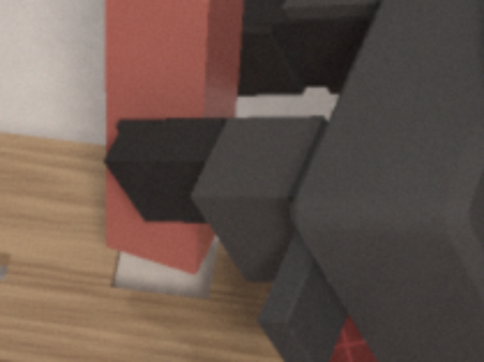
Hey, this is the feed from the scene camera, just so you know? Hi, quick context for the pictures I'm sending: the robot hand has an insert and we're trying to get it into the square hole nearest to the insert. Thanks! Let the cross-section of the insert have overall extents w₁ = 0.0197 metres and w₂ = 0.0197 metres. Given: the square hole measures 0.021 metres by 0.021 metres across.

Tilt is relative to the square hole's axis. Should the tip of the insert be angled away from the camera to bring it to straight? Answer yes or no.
yes
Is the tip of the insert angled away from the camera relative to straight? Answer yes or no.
no
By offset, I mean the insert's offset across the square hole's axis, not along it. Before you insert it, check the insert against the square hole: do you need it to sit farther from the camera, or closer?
Farther
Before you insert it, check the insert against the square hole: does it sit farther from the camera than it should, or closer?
Closer
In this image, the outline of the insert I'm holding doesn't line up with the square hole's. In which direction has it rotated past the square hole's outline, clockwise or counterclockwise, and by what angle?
Clockwise, 13°.
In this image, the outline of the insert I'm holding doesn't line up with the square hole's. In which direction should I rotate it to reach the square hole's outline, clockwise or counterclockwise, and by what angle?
Counterclockwise, 13°.
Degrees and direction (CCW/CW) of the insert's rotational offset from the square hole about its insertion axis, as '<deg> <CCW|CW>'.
13 CW
